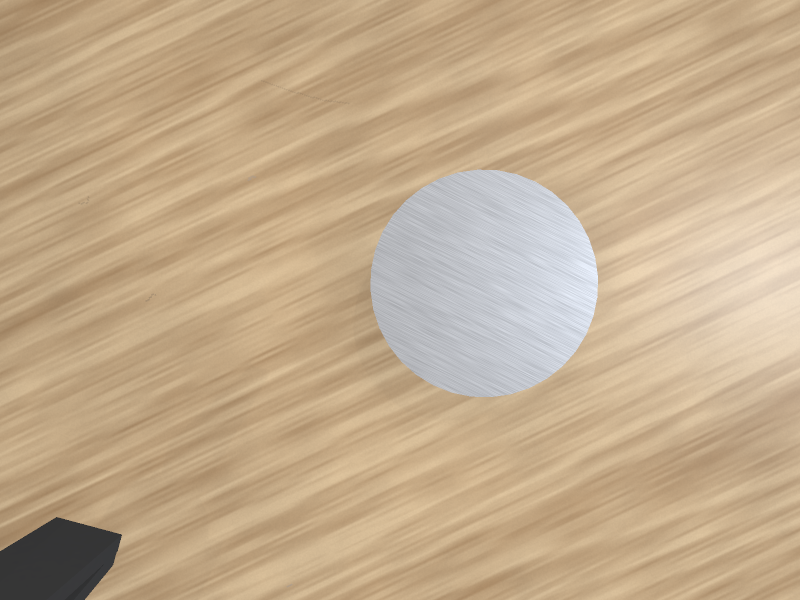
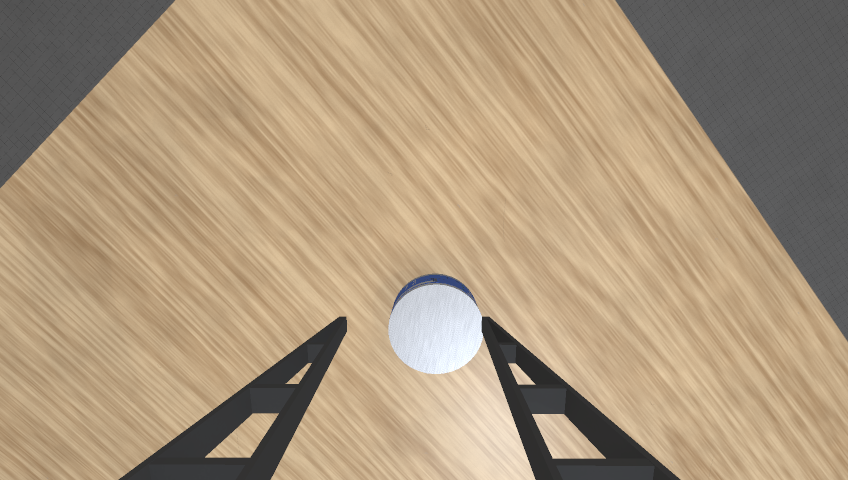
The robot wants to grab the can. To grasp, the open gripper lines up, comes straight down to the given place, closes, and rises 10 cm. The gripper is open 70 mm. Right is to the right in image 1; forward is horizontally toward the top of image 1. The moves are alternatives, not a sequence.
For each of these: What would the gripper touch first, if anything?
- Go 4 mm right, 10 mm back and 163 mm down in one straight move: The table
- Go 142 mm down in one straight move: Nothing
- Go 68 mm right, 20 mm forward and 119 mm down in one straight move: The can
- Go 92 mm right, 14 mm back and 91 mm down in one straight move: Nothing
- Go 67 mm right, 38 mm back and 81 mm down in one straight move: Nothing
